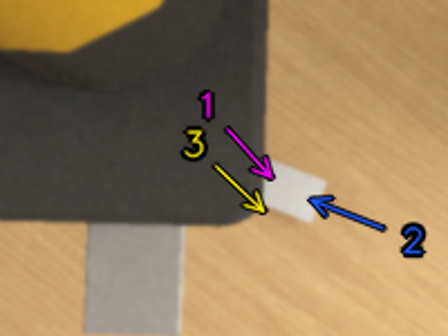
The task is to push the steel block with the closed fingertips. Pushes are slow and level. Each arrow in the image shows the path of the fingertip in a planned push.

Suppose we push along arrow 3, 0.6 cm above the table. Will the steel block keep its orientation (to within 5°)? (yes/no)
no
